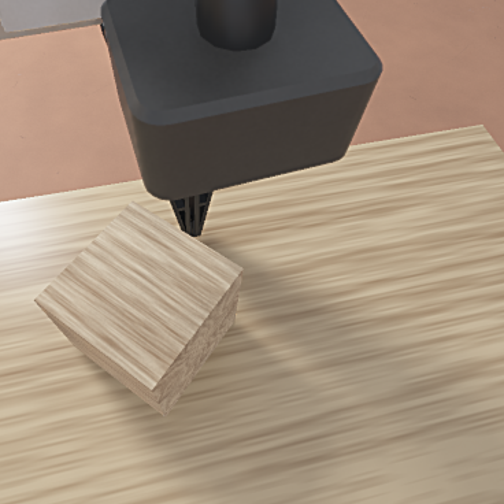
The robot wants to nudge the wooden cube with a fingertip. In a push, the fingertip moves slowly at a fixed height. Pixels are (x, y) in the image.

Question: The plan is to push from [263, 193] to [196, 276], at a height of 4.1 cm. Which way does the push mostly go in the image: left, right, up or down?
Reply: down

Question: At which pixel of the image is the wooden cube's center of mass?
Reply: [149, 311]

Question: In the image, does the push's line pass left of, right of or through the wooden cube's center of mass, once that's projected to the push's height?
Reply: Right of it

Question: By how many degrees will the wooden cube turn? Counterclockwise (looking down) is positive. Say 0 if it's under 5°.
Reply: -14
